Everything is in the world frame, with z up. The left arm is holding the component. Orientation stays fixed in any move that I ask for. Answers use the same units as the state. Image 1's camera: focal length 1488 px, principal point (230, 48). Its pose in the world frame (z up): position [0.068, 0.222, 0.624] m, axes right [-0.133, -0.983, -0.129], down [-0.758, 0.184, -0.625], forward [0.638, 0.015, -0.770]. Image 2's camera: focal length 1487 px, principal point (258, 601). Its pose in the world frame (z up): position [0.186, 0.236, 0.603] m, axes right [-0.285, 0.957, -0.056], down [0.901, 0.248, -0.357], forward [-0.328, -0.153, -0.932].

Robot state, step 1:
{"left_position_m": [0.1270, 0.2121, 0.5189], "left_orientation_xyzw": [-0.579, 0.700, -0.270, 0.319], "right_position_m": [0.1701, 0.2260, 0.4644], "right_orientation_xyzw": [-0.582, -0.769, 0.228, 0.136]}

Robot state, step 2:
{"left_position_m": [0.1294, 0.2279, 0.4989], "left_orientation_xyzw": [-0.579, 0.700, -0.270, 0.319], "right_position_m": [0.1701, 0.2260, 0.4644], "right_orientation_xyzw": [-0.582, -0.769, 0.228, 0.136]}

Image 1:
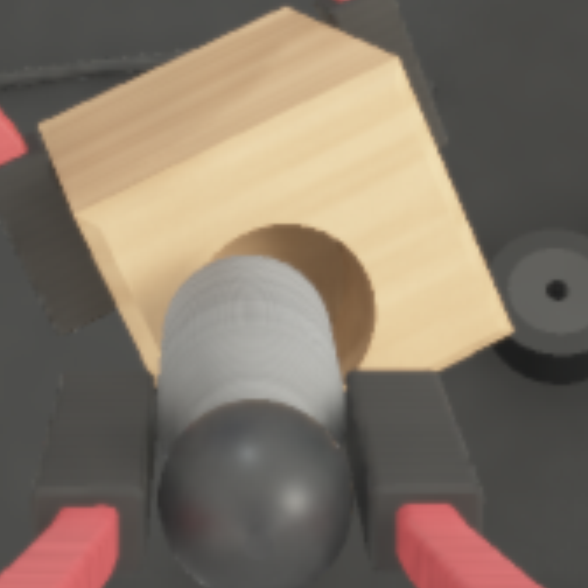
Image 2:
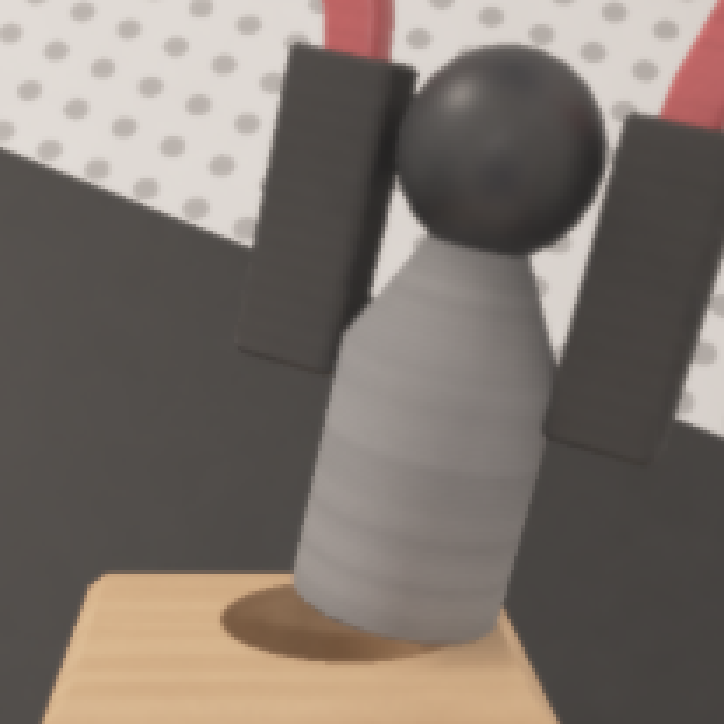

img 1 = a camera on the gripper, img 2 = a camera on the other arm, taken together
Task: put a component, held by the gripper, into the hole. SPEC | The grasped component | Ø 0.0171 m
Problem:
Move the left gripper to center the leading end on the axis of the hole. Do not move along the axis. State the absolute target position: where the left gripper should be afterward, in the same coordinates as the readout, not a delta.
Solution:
[0.1299, 0.2238, 0.4983]
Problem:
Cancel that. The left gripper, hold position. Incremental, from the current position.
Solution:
[0.0000, 0.0000, 0.0000]
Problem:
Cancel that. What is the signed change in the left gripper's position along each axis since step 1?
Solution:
[0.0024, 0.0158, -0.0200]
